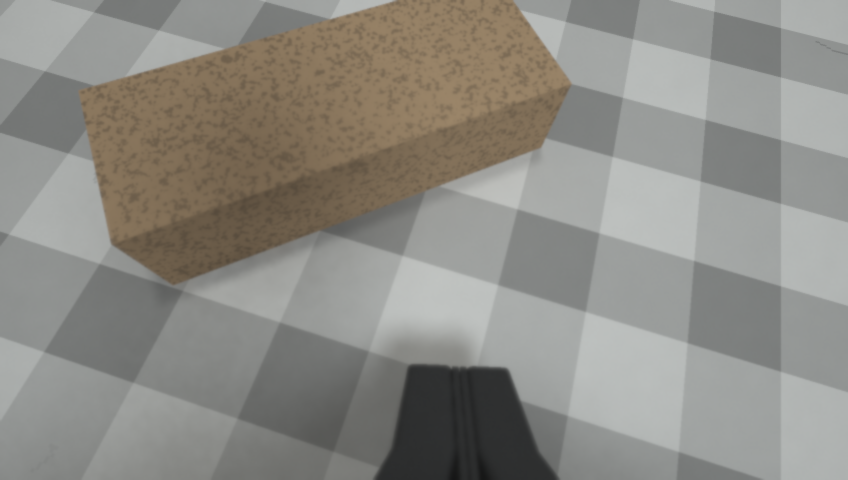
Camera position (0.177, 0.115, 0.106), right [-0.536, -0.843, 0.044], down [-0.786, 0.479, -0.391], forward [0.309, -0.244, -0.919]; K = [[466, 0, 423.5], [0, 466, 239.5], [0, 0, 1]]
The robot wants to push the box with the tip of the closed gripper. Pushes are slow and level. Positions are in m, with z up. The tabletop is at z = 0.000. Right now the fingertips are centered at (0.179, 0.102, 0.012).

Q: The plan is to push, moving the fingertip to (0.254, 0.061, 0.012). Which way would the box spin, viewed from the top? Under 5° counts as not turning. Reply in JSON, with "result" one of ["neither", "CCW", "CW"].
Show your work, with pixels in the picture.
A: The push goes from (456, 388) to (425, 49).
In the picture, it goes mostly up.
The center of mass is at (340, 122).
The push's line passes right of the center of mass.
Pushing up, right of the center of mass, turns it counterclockwise.
Answer: {"result": "CCW"}
